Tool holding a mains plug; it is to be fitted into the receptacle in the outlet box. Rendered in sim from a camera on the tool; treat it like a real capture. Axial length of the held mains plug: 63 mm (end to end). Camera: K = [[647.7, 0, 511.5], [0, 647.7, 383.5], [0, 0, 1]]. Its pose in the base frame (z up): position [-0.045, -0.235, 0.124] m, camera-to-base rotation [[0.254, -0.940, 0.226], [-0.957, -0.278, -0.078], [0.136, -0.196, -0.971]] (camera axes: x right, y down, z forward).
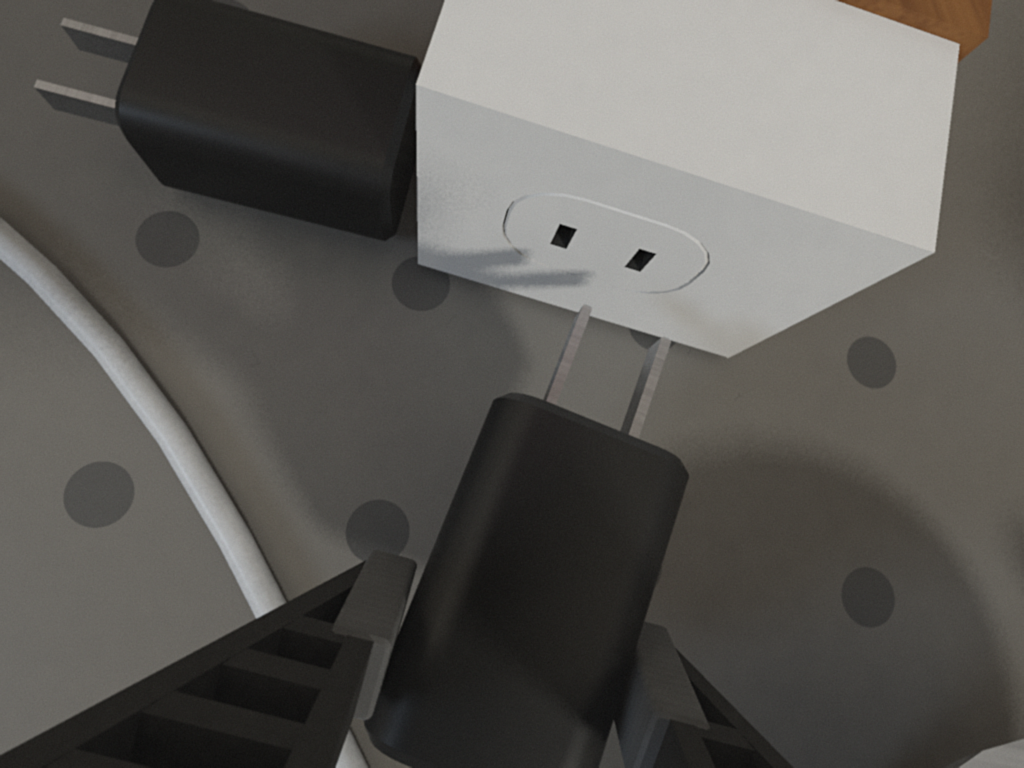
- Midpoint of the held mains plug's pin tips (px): (622, 327)
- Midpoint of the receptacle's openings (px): (601, 248)
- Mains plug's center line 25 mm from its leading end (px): (567, 479)
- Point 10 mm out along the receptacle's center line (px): (587, 307)
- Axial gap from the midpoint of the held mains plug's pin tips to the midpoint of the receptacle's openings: 11.5 mm
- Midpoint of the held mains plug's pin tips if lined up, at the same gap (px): (584, 315)
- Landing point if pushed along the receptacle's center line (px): (637, 260)
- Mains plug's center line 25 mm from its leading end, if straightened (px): (584, 486)
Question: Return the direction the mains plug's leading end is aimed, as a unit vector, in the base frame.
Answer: [0.99, -0.11, -0.02]
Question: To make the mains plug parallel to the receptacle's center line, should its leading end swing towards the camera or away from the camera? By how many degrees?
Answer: 2° towards
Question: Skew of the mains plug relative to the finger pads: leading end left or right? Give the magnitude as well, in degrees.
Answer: 6° right
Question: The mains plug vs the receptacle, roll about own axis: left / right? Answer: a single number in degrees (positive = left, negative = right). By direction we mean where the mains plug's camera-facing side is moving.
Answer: 2
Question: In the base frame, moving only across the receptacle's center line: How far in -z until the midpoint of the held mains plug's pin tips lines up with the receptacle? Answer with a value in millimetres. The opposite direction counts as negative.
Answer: 0.0
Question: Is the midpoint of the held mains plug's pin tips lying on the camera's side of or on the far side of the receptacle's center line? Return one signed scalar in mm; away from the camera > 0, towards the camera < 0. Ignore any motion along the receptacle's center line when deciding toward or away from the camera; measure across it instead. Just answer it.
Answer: 1.2
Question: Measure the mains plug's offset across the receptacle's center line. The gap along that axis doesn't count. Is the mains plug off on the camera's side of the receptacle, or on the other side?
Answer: the other side
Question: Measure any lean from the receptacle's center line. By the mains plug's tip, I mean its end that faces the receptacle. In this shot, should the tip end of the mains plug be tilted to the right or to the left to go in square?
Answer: It should be tilted to the left.
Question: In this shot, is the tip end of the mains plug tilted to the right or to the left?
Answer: It's tilted to the right.
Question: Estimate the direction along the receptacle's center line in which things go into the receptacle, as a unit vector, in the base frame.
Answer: [1.00, 0.00, 0.00]
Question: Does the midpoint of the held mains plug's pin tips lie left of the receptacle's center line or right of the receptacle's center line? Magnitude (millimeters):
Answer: 5.9 mm right
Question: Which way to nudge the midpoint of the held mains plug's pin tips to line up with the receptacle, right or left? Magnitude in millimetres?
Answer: 5.9 mm left
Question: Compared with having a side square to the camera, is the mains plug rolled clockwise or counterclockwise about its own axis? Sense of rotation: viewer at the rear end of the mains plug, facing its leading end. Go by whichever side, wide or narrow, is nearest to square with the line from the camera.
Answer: Clockwise
